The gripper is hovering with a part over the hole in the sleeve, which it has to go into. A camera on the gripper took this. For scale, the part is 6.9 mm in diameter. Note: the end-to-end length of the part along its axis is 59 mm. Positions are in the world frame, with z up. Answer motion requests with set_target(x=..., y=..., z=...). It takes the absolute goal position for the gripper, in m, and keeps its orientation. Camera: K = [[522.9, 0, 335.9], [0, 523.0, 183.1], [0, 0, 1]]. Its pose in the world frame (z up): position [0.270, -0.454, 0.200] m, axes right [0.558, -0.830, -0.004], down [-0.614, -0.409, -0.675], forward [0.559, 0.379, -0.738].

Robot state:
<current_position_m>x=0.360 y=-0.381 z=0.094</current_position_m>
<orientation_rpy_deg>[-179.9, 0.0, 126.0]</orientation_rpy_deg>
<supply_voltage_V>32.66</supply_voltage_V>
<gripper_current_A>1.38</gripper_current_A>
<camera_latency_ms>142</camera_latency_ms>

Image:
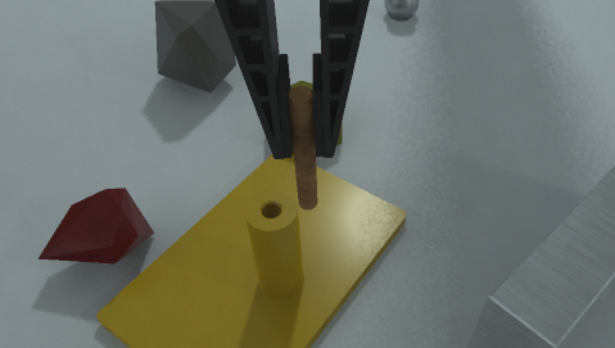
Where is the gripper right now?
x=0.360 y=-0.381 z=0.094
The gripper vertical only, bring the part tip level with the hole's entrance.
set_target(x=0.360, y=-0.381, z=0.091)
